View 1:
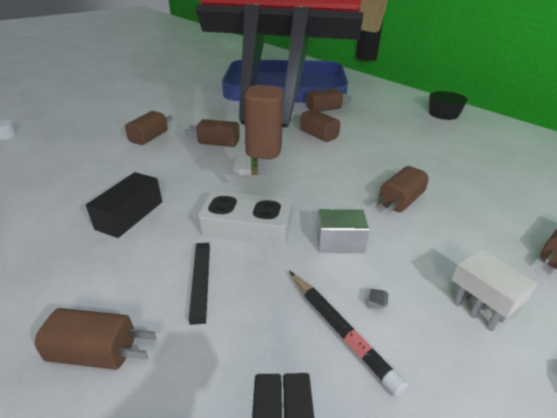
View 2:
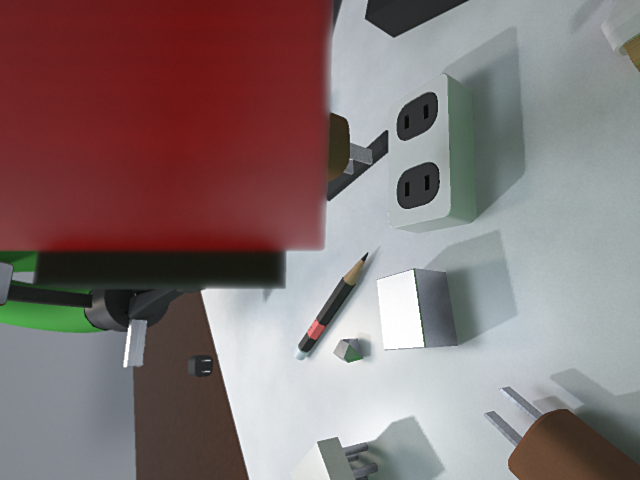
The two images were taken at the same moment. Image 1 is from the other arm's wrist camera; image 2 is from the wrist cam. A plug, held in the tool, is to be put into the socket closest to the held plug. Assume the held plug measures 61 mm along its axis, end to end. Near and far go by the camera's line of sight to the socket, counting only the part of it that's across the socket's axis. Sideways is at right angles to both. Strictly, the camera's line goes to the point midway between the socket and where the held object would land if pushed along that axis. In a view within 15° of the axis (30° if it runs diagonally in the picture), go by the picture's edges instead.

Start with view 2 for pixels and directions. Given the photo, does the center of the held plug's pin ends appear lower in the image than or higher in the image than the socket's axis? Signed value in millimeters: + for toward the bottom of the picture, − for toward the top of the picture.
-1.9
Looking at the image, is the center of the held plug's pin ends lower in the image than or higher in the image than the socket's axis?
Higher
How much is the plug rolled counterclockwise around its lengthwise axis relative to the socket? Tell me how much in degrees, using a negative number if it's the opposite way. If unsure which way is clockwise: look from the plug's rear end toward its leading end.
2
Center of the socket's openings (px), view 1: (266, 209)
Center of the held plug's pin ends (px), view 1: (263, 170)
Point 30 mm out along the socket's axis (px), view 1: (266, 178)
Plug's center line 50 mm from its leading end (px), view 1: (264, 107)
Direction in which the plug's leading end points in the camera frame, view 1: [-0.03, 0.80, 0.60]
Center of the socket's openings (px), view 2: (416, 185)
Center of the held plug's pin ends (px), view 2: (361, 162)
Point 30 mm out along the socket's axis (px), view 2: (372, 171)
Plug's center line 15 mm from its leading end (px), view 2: (334, 154)
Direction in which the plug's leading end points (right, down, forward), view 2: [0.82, 0.10, 0.56]
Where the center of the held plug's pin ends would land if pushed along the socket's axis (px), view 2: (417, 181)
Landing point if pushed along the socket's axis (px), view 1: (264, 208)
